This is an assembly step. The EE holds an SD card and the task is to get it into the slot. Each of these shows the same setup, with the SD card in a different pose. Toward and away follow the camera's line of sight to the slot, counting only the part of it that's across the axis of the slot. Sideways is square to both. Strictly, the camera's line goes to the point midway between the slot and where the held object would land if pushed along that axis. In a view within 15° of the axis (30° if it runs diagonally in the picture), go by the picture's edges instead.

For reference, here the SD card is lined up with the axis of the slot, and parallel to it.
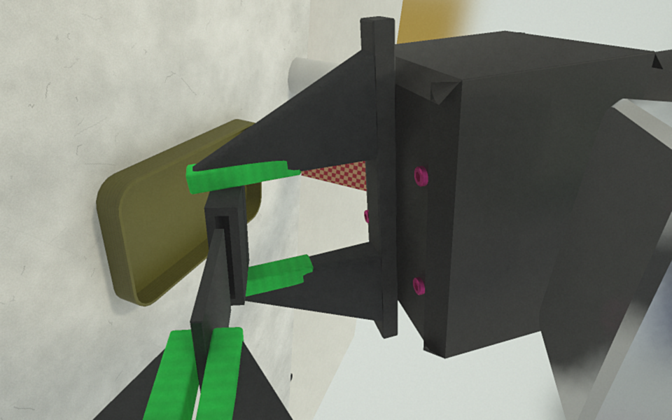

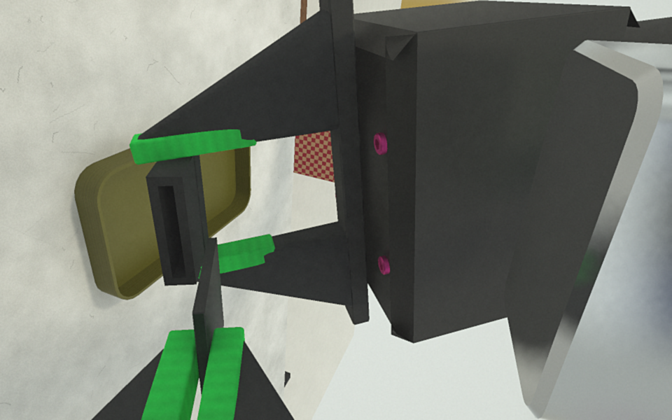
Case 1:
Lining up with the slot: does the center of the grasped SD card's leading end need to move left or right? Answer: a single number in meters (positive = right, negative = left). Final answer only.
-0.013
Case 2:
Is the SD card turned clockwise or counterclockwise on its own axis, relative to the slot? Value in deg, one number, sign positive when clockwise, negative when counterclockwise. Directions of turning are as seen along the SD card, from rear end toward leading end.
0
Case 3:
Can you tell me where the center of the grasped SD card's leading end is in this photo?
(216, 281)

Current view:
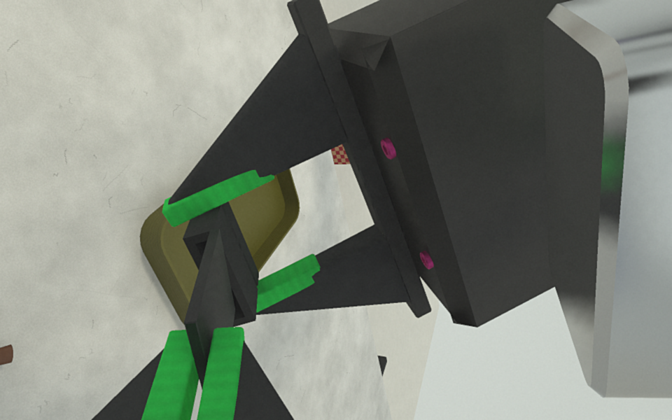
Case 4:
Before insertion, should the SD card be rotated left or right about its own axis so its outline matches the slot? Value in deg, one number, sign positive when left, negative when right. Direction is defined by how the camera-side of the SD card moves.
12
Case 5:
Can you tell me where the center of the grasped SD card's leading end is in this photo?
(223, 271)

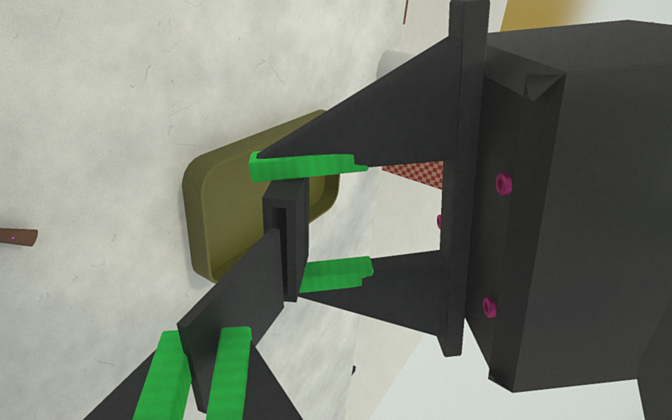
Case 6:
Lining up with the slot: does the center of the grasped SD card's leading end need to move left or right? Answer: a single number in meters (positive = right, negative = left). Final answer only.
-0.001
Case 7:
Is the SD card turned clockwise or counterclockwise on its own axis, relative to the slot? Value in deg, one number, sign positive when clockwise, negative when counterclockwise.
0
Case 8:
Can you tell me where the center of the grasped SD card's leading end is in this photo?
(278, 269)

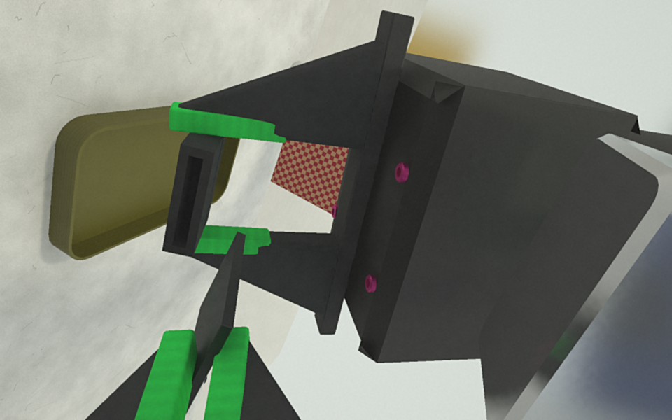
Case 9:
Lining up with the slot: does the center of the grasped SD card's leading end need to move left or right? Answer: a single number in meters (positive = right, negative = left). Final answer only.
-0.014
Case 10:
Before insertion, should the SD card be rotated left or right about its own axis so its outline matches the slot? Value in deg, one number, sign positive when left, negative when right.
11
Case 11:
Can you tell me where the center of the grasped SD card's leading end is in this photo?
(222, 271)
